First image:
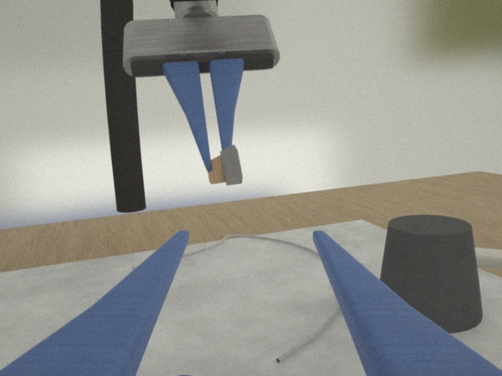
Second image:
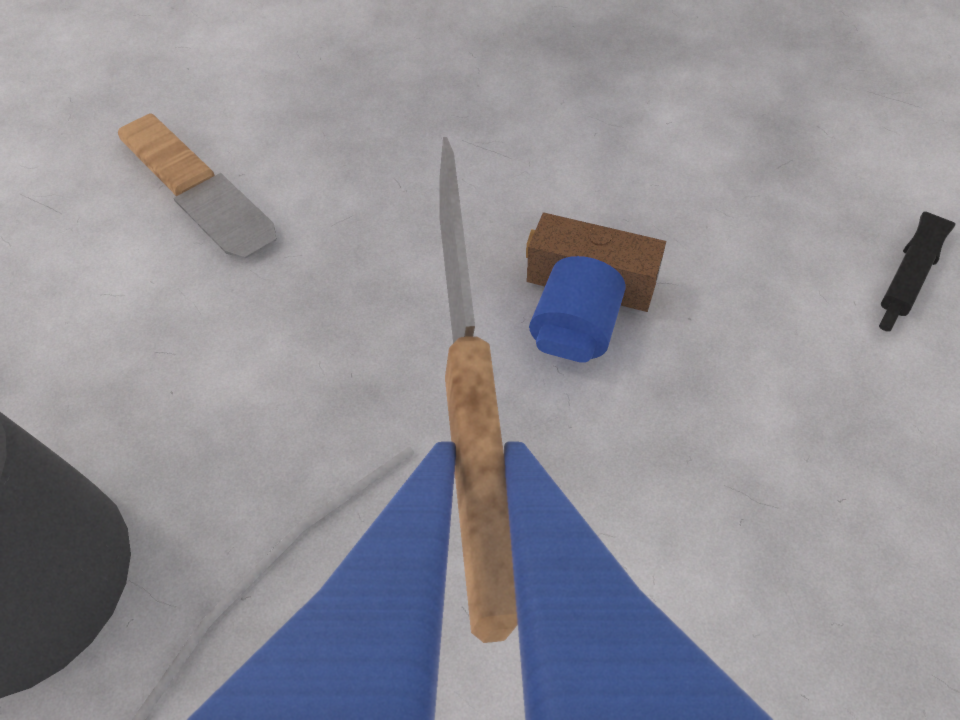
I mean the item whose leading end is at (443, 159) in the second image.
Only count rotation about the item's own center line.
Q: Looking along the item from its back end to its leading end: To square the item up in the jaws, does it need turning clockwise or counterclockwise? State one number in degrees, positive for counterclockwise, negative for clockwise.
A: +6
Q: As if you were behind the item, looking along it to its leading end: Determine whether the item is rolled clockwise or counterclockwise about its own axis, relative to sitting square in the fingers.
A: clockwise
